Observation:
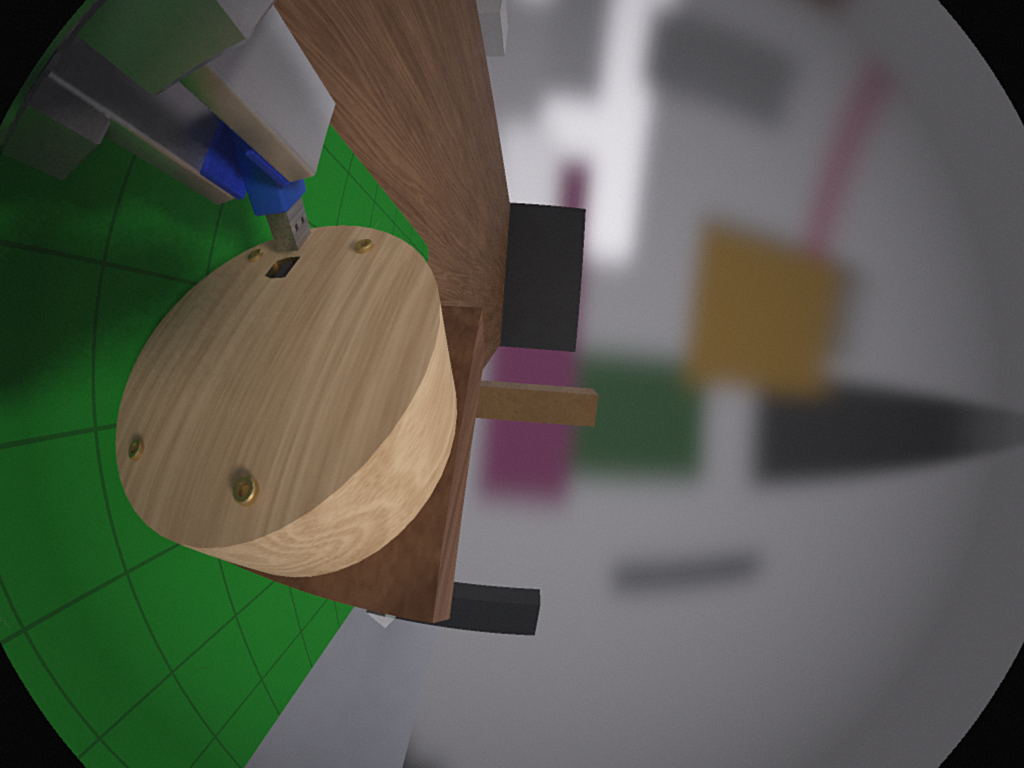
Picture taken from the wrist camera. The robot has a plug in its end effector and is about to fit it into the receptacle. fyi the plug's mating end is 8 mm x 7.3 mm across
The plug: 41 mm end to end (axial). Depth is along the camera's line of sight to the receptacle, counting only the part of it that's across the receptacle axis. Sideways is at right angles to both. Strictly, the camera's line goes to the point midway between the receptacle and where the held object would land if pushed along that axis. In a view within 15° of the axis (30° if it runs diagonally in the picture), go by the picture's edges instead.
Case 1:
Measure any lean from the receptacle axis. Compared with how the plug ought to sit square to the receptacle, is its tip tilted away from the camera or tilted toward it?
Away from the camera
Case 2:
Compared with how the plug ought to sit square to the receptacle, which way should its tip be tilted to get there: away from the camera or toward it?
Toward it
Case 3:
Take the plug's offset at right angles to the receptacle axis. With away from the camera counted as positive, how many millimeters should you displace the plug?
-6 mm
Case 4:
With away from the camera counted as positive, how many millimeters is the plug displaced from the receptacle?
6 mm
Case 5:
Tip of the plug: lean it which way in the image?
Right
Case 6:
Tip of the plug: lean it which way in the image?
Right
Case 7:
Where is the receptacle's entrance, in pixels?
(281, 267)
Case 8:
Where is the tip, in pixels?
(293, 243)
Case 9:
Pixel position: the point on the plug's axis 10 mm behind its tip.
(283, 210)
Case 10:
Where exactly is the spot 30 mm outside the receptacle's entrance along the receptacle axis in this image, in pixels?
(238, 158)
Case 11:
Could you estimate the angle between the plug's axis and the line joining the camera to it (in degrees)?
62.7
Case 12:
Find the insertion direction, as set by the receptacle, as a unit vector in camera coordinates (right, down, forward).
[-0.03, 0.58, 0.82]
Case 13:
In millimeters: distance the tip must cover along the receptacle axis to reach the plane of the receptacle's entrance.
2 mm
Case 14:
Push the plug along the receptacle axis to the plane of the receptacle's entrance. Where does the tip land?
(295, 248)
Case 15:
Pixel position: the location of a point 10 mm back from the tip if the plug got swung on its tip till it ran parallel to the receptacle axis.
(281, 210)
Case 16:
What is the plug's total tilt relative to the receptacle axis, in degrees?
4.0
